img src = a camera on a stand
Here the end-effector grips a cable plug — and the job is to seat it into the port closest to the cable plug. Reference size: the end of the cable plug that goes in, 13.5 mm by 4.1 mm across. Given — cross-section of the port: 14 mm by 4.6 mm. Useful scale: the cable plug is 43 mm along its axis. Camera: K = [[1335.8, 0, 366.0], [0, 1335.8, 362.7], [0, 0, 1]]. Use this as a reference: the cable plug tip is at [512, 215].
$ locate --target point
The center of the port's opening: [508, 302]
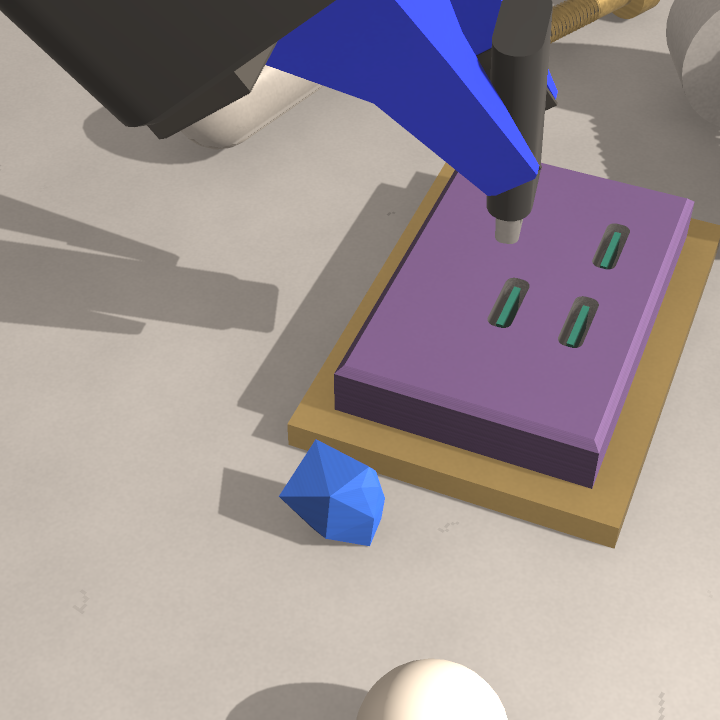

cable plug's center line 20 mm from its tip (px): [516, 132]
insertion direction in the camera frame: [0.00, 0.70, 0.72]
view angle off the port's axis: 47°
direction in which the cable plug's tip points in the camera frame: [0.05, 0.59, 0.81]
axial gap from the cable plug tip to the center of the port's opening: 20 mm
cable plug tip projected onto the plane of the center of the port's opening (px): [503, 300]
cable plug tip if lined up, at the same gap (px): [518, 217]
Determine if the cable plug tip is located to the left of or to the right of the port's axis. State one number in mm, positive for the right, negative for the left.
-1
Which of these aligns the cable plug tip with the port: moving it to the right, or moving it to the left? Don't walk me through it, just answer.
right
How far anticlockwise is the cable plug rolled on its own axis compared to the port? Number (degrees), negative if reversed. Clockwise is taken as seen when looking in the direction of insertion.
9
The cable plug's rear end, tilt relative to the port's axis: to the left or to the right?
left
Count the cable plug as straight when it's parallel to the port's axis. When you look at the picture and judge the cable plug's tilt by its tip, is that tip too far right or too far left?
The tip is too far right.
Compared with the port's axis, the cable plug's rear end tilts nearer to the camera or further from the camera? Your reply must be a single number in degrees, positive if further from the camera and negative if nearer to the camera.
-9
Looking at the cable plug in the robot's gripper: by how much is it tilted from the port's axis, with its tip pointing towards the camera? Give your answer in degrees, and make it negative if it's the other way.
-9
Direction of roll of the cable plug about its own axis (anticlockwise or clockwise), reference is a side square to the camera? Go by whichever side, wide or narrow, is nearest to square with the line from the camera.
clockwise
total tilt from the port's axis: 9°
